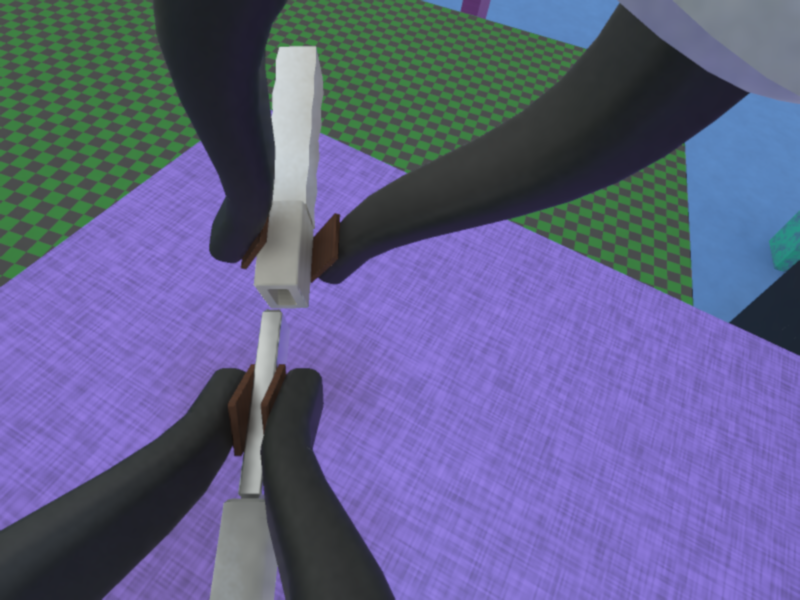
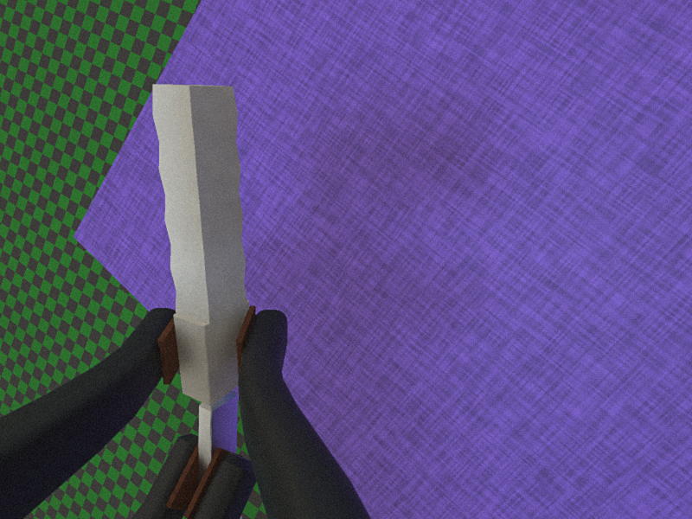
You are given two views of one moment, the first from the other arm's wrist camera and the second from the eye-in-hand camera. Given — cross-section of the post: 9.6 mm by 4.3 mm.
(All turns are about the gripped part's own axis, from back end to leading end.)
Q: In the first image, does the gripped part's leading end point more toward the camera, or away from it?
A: Toward
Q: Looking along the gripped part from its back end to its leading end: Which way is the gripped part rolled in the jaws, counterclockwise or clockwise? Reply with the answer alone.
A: Clockwise
